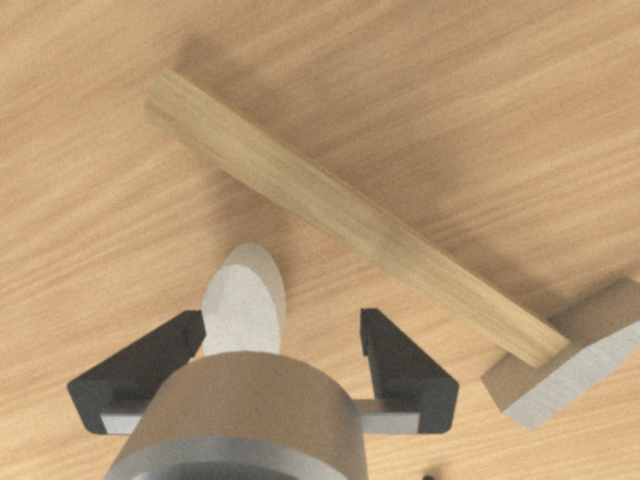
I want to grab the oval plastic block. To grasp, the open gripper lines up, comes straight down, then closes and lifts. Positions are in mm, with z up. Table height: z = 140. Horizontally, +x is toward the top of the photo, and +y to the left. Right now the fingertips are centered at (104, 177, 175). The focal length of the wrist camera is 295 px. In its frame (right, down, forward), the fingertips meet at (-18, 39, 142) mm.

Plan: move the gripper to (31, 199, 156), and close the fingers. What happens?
The fingers miss it, and close on air.

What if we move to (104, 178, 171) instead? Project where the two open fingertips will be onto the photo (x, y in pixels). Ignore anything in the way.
(204, 317) and (355, 315)
